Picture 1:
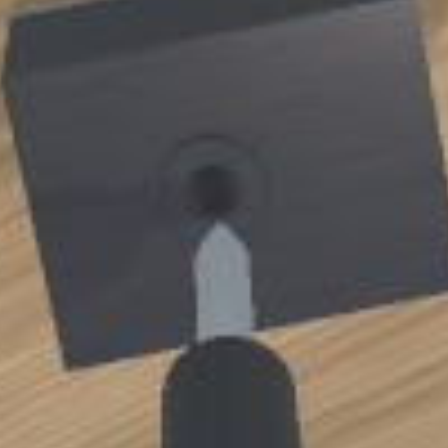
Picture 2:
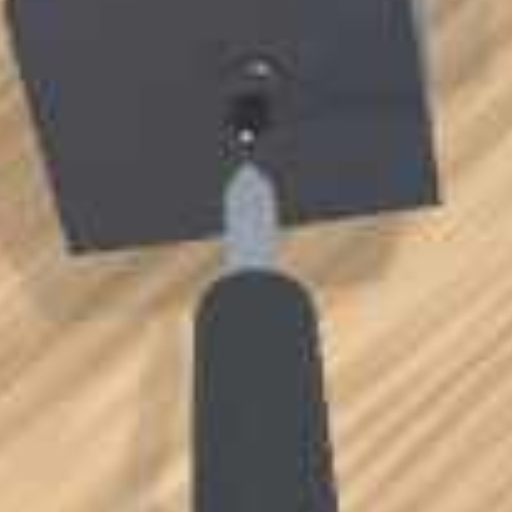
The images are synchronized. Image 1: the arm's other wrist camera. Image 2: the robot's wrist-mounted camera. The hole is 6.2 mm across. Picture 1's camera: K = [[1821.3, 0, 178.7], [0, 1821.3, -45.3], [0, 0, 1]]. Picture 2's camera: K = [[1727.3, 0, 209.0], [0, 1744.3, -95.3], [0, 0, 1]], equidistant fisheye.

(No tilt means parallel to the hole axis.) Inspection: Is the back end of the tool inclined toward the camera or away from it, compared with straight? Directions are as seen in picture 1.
The back end is inclined 5° away from the camera.
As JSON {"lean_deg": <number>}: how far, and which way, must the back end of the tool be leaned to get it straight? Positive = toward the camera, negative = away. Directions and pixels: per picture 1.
{"lean_deg": 5}
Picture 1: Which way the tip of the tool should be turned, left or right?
It should be turned to the left.
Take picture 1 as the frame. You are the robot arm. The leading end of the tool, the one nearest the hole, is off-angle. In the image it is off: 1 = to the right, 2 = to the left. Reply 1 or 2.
1
